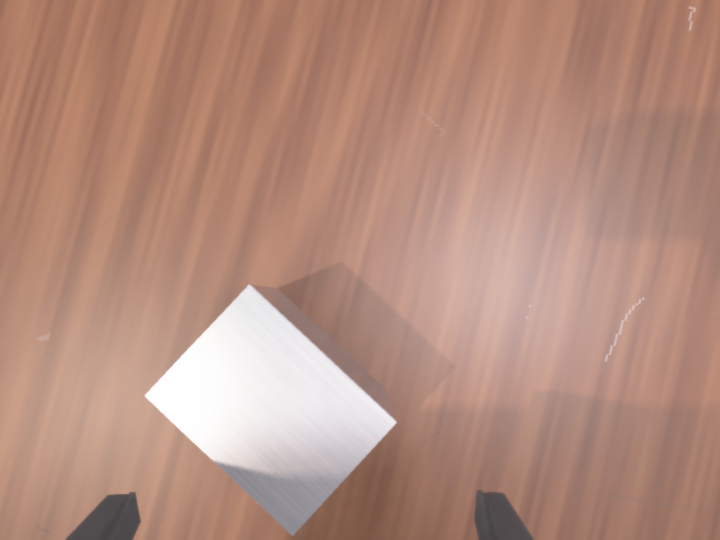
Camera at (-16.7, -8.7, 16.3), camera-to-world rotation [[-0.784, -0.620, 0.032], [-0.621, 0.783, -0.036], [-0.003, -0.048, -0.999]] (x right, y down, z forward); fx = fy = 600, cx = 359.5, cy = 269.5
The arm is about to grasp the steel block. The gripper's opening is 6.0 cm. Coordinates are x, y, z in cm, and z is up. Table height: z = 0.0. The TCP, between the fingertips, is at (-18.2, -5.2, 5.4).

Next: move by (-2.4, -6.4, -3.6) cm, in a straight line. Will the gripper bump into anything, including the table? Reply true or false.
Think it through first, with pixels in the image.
Path of the gripper's tip: (306, 505) to (564, 304)
Height above the table: 5.4 cm to 1.9 cm
After 2.7 cm, a finger hits the steel block at (263, 436).
Answer: true
